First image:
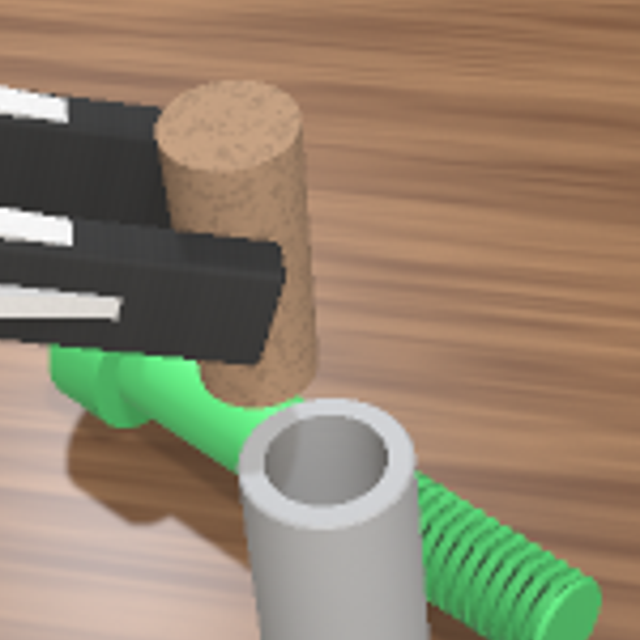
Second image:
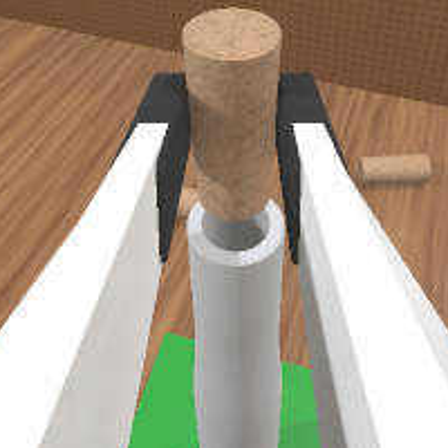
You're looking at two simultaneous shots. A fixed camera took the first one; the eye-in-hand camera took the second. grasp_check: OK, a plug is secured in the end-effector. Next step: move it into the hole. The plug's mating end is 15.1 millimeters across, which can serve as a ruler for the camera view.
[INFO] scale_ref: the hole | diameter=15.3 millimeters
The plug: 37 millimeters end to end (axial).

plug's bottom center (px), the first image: x=258, y=365
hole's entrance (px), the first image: x=326, y=459
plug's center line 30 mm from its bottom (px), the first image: x=234, y=172
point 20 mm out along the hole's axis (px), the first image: x=313, y=342
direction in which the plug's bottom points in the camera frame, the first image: [0.08, 0.80, 0.59]
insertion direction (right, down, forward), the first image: [0.08, 0.80, 0.59]
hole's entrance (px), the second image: x=235, y=222
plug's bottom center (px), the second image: x=234, y=192
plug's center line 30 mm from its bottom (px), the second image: x=232, y=67
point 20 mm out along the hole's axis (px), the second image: x=234, y=157
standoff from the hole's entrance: 17.2 mm
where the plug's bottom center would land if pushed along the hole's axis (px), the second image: x=234, y=248
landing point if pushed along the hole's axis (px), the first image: x=271, y=466
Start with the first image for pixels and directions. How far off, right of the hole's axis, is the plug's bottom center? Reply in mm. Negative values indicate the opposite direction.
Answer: -6.8
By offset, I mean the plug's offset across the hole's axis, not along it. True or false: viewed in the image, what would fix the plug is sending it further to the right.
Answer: True
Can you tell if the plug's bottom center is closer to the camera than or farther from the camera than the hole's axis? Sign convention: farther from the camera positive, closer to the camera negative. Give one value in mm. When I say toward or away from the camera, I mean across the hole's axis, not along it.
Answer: 0.0
